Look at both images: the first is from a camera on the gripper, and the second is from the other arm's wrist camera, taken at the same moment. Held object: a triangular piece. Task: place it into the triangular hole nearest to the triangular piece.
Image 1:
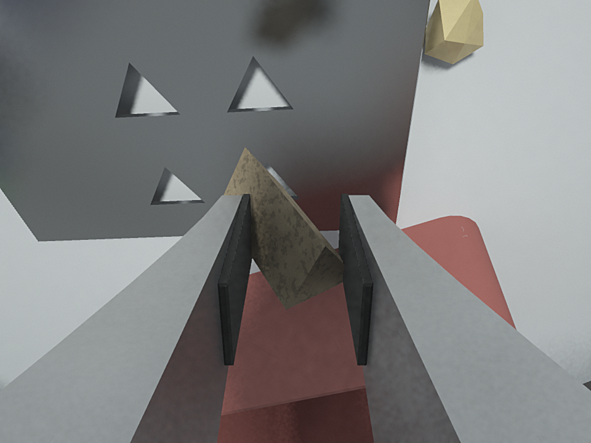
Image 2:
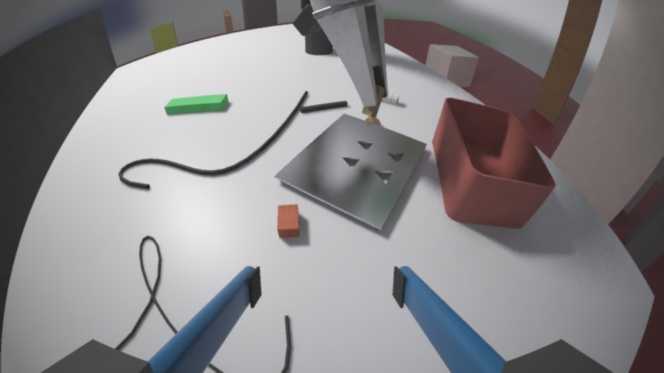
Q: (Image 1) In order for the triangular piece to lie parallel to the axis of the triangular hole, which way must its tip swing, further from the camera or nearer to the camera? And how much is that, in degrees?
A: Nearer, 6 deg
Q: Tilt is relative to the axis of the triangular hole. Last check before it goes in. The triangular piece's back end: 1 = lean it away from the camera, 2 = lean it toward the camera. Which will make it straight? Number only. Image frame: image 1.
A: 1
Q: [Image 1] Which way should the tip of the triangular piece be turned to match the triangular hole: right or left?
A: Right
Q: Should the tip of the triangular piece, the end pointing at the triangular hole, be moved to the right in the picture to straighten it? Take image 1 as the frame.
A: Yes
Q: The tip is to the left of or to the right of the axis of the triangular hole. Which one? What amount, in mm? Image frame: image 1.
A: Left, 0.2 mm
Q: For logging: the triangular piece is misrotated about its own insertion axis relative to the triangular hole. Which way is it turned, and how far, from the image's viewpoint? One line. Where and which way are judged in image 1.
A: clockwise 3 degrees
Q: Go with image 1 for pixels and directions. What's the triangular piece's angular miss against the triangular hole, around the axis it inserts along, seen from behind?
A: 3 degrees clockwise
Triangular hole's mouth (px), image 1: [258, 93]
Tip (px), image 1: [248, 179]
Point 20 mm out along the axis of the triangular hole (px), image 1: [254, 128]
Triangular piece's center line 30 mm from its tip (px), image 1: [303, 252]
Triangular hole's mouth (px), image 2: [365, 144]
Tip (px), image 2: [369, 115]
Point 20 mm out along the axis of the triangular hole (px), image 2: [367, 132]
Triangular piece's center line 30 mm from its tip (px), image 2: [377, 92]
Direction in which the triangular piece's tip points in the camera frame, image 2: [-0.29, 0.89, 0.35]
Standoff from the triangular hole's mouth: 44.6 mm
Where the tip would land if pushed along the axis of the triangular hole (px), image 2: [365, 144]
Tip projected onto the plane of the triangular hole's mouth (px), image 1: [257, 92]
